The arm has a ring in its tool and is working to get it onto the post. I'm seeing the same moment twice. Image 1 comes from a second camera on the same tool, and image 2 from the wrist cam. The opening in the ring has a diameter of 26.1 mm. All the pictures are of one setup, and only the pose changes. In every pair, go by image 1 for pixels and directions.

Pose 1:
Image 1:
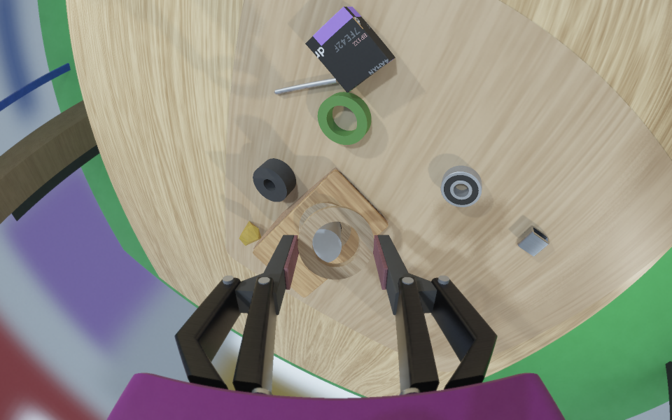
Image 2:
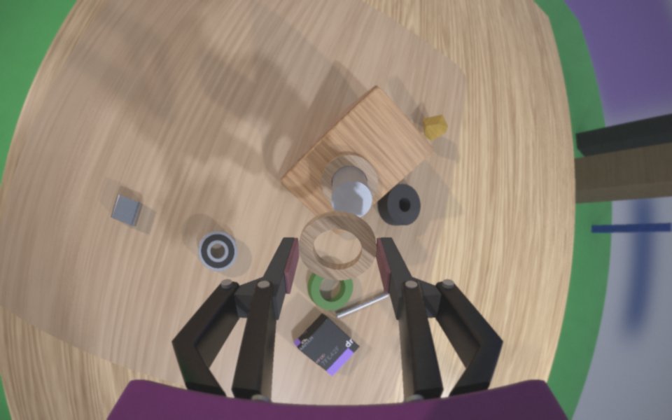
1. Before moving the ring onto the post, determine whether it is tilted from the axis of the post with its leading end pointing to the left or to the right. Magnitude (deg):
Left, 3°

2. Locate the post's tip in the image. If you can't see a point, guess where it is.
[322, 246]

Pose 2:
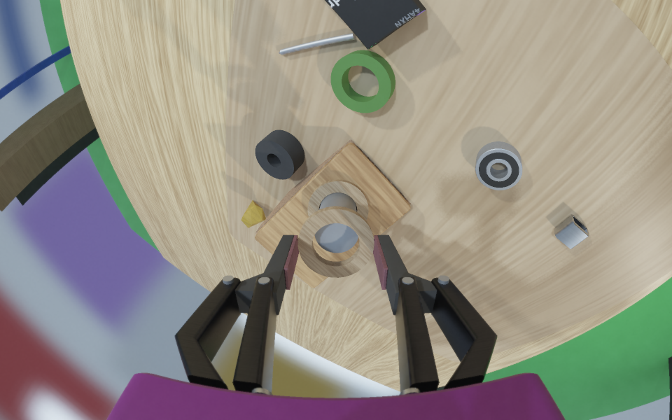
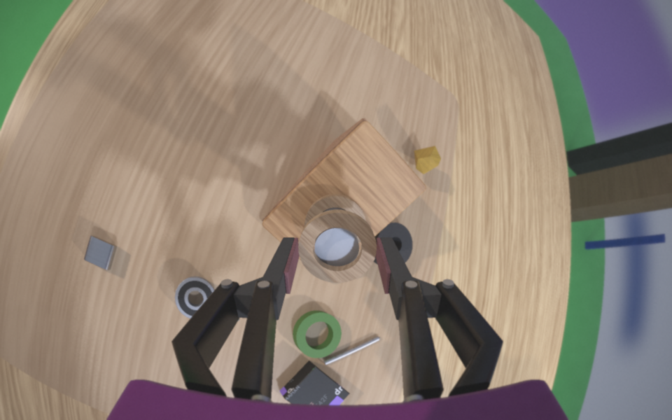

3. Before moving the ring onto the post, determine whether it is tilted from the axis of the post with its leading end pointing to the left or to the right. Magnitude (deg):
Left, 2°

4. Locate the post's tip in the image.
[336, 233]

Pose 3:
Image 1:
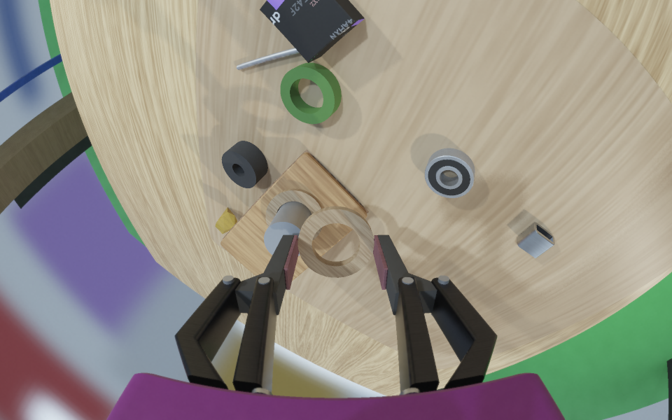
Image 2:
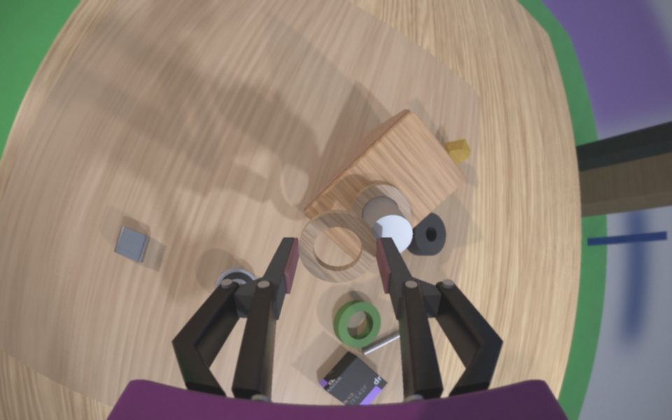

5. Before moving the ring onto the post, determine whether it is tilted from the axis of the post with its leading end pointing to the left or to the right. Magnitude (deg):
Left, 1°

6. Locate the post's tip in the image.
[284, 241]

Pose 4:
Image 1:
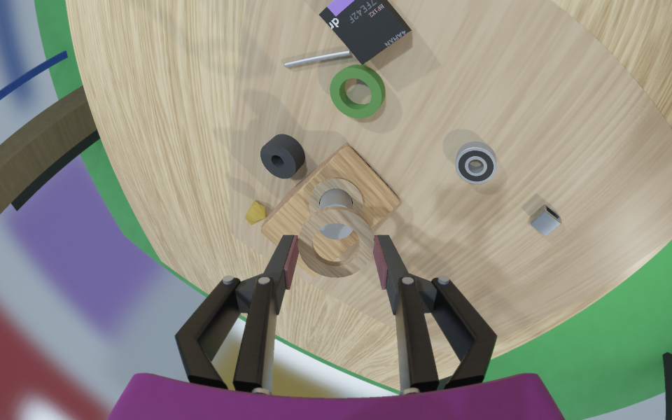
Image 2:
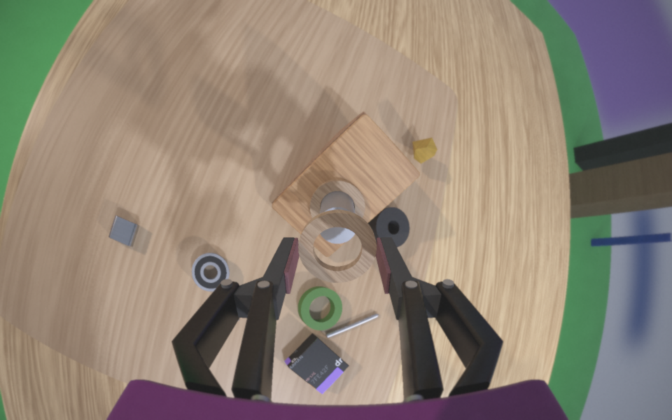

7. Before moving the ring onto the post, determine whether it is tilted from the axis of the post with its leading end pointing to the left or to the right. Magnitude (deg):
0°

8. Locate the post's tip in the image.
[336, 222]

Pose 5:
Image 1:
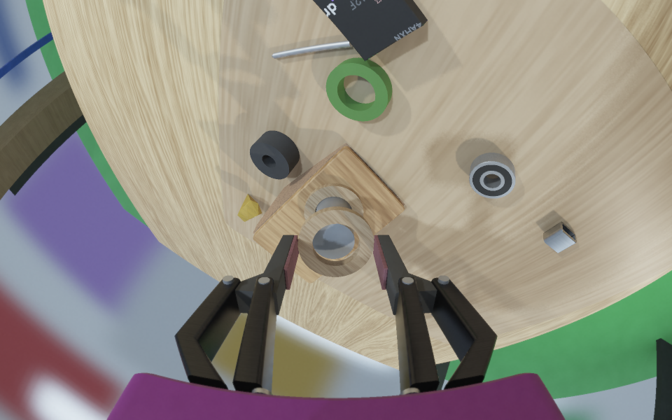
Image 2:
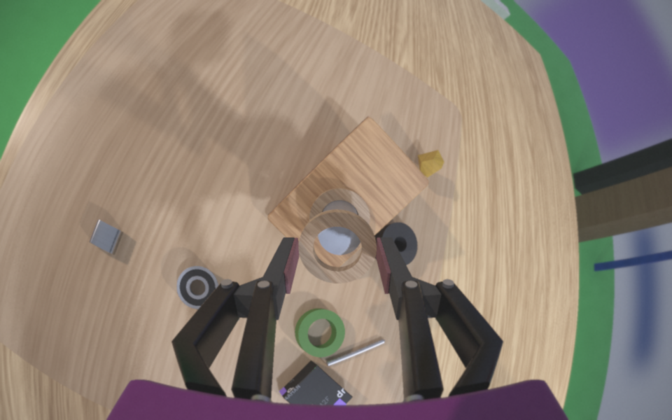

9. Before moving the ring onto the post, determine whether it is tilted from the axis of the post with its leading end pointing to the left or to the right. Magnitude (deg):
Left, 3°

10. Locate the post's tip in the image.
[333, 241]

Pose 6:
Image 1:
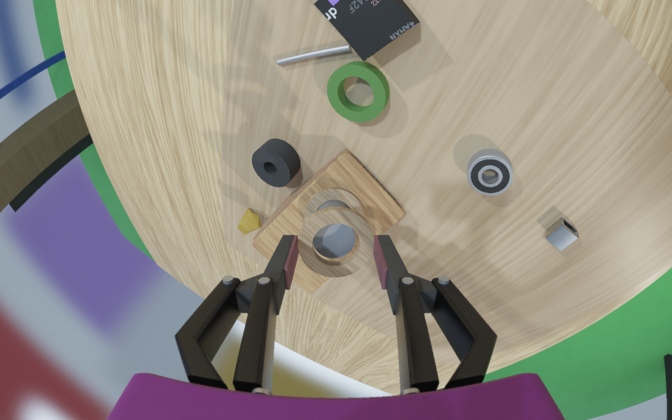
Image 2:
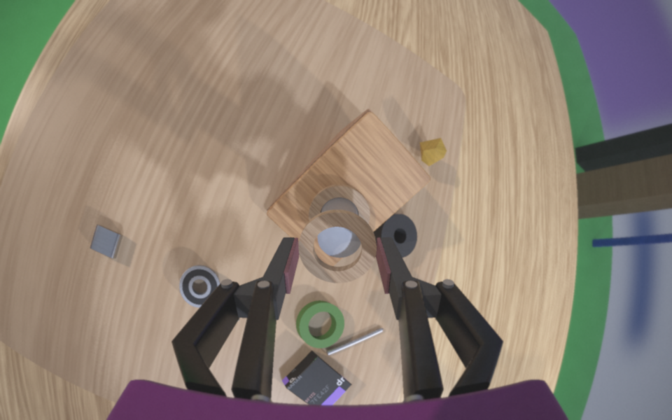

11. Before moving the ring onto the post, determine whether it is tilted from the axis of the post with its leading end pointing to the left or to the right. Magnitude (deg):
Left, 3°

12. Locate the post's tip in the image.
[333, 239]
